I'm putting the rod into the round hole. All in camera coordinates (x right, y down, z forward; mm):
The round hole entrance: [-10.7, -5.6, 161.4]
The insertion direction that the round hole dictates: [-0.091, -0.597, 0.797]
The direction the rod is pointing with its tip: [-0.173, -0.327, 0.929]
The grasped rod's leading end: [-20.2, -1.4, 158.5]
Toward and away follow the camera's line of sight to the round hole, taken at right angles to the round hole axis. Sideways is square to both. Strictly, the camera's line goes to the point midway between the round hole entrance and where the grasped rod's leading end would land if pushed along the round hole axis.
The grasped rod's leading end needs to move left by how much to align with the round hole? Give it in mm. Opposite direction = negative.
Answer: -9.8

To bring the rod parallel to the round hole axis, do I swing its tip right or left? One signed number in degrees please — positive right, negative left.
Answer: 4.4

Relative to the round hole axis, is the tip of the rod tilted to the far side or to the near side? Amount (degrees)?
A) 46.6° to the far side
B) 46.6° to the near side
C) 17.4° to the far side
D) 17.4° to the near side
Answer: C

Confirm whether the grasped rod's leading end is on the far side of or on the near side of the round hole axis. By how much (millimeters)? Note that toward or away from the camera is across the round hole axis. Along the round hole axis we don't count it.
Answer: 2.0 mm to the far side
